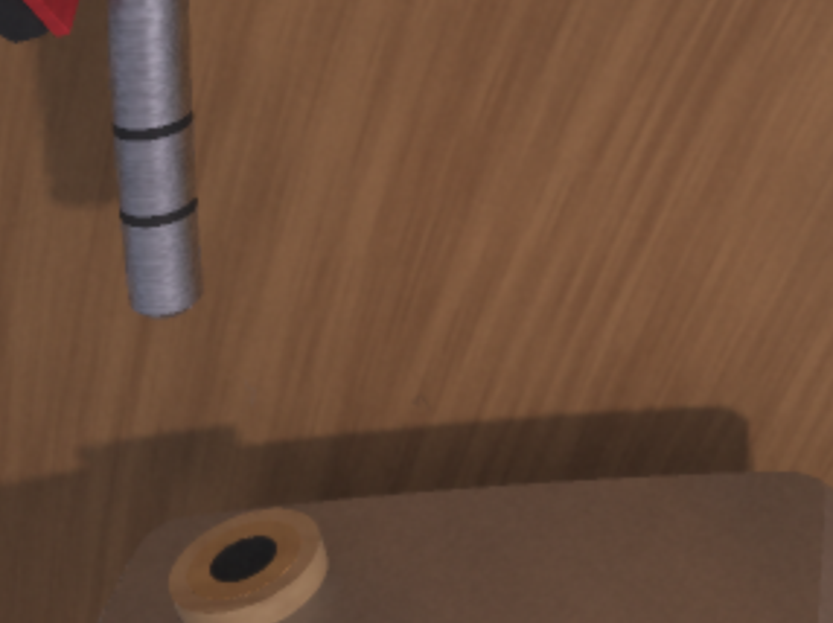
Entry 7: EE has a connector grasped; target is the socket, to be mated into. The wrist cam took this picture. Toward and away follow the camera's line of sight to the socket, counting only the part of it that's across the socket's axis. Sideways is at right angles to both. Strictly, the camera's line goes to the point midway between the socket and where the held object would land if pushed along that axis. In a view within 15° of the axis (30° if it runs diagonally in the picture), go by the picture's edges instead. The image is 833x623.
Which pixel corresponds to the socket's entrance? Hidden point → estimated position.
(243,559)
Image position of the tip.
(167,305)
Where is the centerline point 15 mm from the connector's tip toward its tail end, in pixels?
(153,141)
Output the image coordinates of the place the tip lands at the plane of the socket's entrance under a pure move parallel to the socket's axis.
(252,557)
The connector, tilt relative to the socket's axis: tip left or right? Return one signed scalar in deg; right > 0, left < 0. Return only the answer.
-10
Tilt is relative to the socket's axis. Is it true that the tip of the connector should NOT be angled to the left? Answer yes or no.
yes
